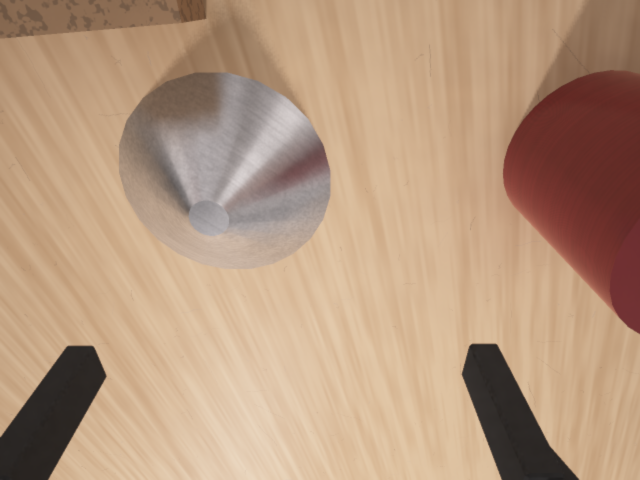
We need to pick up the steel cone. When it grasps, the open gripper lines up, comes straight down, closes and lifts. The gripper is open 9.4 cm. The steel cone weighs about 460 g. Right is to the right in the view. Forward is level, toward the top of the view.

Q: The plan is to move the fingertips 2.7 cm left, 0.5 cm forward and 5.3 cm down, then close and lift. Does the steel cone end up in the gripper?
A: No

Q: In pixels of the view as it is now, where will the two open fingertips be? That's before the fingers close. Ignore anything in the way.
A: (93, 239) and (348, 237)

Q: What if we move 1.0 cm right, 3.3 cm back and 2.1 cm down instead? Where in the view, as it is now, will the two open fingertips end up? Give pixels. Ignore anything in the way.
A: (187, 378) and (457, 377)

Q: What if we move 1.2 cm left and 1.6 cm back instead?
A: (75, 400) and (411, 398)

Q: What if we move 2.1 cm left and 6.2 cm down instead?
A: (122, 237) and (361, 236)

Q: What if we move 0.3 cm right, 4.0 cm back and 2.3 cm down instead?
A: (172, 387) and (431, 386)
